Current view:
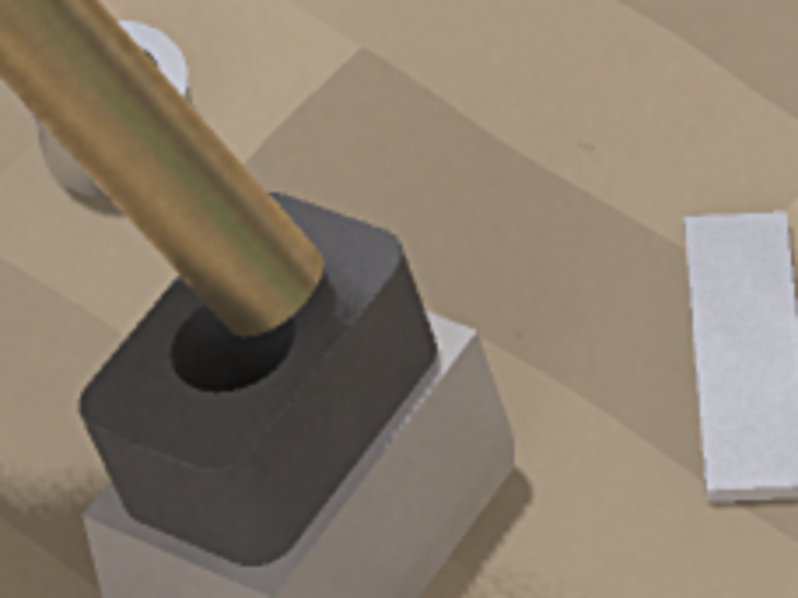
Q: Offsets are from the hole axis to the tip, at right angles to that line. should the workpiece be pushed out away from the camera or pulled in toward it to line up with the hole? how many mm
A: pulled in toward the camera, 2.9 mm
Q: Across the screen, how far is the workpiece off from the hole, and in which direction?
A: 8.0 mm to the right
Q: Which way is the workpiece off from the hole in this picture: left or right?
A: right
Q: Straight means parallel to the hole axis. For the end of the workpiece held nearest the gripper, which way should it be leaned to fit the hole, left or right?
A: right
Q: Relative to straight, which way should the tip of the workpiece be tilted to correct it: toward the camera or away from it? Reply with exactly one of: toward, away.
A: away
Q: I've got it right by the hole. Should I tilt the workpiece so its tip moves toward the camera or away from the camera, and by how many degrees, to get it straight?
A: Tip away from the camera, 14°
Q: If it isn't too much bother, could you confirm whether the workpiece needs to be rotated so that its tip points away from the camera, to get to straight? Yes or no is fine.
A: Yes
